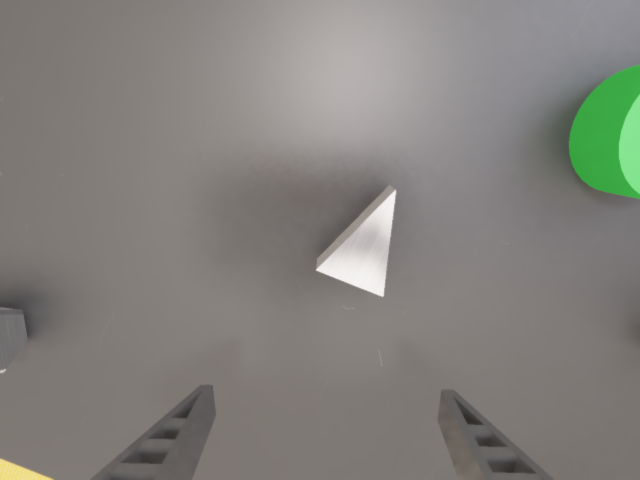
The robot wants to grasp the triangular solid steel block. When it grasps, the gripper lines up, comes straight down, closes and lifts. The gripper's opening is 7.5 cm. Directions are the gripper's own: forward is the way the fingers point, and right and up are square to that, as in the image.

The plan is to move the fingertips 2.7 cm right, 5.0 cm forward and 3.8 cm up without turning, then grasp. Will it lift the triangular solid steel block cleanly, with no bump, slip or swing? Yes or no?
Yes
